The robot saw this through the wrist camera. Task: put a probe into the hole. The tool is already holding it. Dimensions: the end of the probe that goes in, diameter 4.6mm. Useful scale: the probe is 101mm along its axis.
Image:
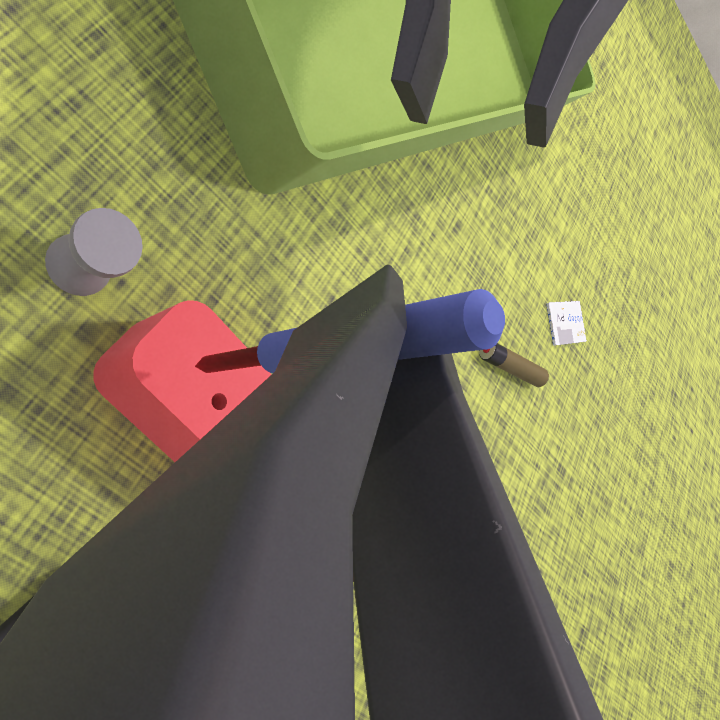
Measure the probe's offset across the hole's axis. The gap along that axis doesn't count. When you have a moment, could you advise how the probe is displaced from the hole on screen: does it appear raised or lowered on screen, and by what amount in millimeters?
Raised, 11.0 mm

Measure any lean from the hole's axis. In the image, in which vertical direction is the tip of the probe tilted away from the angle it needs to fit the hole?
Up

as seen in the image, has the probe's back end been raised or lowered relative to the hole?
it's been lowered.

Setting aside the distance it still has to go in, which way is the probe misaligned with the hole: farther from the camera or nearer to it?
Nearer

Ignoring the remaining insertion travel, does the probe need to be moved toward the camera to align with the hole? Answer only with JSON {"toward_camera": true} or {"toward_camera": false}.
{"toward_camera": false}

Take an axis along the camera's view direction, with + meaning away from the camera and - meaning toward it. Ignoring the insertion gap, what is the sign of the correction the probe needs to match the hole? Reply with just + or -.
+
